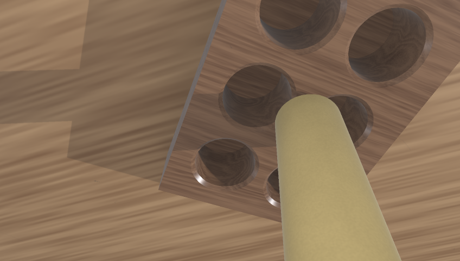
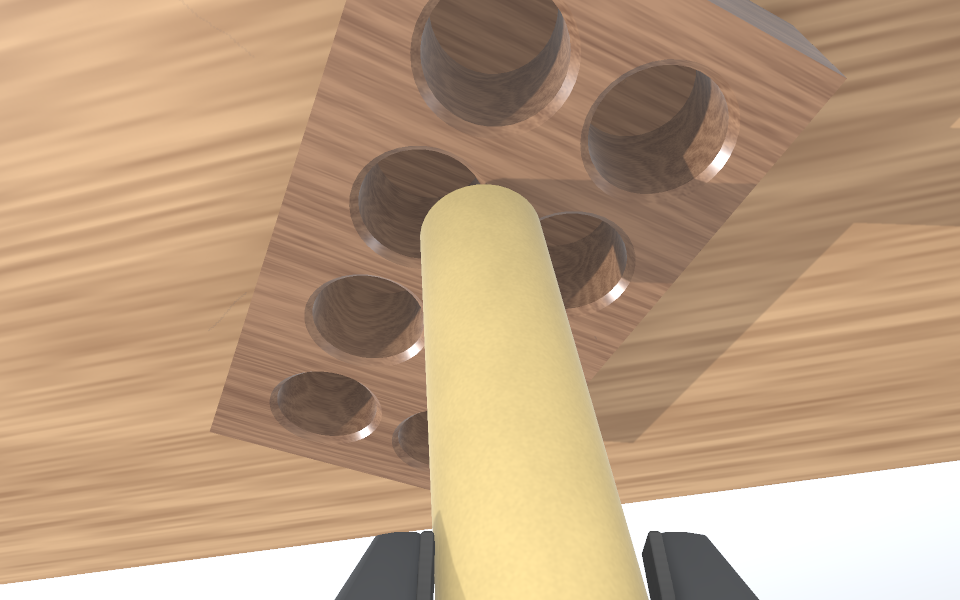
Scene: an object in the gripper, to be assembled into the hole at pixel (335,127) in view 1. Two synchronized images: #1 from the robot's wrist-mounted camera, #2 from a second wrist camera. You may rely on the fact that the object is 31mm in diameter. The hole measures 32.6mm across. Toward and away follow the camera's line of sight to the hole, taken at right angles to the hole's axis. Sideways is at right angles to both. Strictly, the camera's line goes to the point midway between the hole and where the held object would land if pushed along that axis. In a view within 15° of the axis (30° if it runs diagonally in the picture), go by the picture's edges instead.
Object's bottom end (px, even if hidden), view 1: x=307, y=121
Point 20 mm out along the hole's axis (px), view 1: x=349, y=151
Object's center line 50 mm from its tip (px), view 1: x=324, y=196
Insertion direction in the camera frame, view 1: [-0.01, -0.54, 0.84]
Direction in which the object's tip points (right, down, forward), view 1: [0.08, -0.55, 0.83]
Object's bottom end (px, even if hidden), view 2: x=480, y=233
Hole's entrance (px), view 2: x=422, y=211
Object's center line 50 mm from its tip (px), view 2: x=502, y=373
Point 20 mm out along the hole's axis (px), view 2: x=416, y=259
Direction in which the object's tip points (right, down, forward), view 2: [-0.09, -0.66, 0.75]
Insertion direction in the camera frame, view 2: [0.00, -0.67, 0.75]
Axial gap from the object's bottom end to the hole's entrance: 1.4 mm
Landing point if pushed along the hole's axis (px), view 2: x=480, y=230
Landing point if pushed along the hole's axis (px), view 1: x=306, y=119
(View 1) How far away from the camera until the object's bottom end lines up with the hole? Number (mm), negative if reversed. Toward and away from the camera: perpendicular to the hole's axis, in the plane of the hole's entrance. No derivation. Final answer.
11.5
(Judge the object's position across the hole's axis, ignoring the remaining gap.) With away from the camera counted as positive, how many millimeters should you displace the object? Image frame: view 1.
11.5 mm
